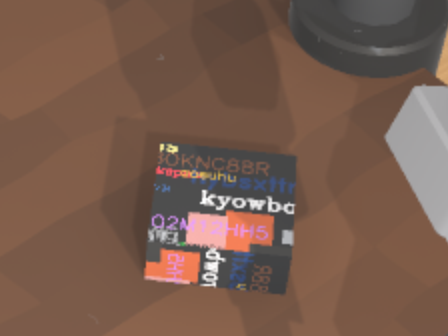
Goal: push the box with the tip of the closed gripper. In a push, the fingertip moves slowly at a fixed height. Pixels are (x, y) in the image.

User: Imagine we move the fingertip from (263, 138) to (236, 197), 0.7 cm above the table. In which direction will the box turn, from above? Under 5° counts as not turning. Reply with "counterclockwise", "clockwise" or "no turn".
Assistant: no turn

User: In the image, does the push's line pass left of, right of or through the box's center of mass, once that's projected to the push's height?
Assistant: Through it

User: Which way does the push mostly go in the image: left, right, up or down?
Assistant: down
